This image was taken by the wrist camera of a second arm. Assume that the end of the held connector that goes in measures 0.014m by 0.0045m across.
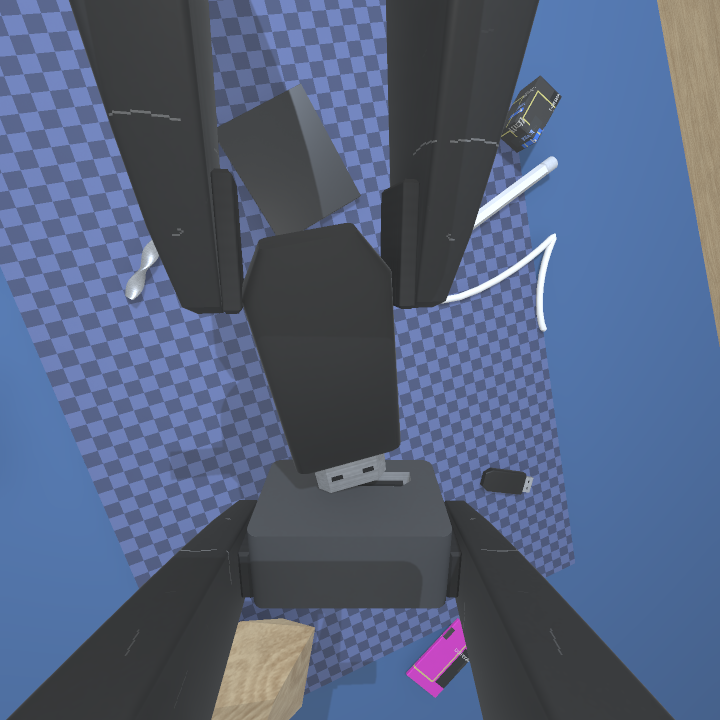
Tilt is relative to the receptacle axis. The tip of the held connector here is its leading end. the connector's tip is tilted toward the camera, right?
no
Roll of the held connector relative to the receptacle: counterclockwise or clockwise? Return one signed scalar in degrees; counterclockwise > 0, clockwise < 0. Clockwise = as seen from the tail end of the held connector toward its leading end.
13
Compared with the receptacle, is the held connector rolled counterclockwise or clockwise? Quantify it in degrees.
counterclockwise, 13 degrees
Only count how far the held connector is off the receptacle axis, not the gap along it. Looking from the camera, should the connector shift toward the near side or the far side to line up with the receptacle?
Far side
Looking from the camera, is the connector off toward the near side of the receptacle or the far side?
Near side
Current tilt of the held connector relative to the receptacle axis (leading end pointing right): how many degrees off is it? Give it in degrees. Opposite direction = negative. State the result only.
6
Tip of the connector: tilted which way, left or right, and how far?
6° to the right
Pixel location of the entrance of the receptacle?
(376, 479)
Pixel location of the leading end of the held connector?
(352, 477)
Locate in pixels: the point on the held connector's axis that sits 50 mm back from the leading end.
(308, 237)
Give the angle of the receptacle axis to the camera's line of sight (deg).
56 degrees
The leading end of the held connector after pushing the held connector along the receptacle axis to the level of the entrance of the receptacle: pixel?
(352, 484)
